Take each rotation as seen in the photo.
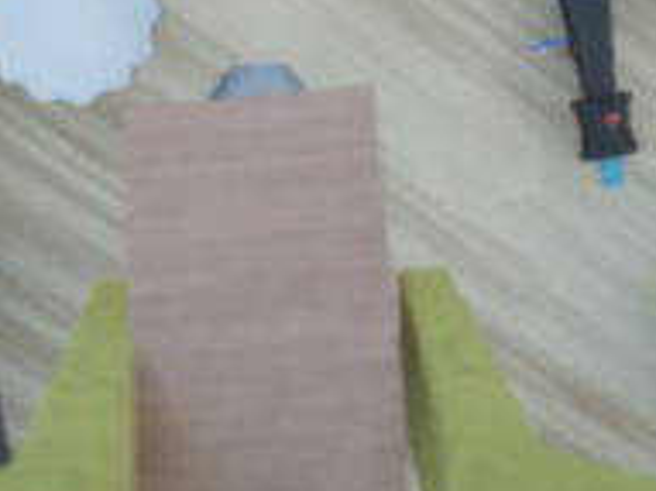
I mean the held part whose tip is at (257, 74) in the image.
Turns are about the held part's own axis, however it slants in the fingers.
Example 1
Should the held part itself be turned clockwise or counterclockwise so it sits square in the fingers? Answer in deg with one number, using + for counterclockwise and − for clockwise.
-6
